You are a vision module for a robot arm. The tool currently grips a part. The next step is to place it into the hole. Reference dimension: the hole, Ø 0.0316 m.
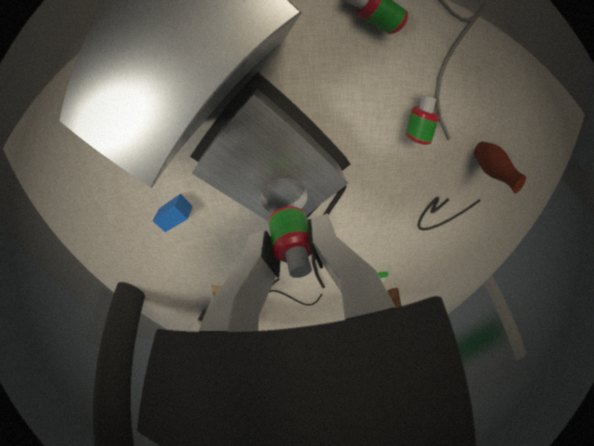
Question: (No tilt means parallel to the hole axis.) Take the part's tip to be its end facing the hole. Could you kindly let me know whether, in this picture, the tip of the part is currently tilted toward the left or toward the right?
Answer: The tip is tilted toward the left.
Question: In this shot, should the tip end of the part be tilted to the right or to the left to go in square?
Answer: It should be tilted to the right.
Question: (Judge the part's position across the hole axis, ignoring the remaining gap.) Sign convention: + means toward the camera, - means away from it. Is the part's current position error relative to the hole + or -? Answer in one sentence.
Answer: The error is -.
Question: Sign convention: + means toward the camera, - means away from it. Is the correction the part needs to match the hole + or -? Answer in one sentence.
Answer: The correction is +.
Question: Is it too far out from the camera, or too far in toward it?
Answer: Too far out from the camera, 2 mm.
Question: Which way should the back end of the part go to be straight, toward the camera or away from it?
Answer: Toward the camera, by 3°.
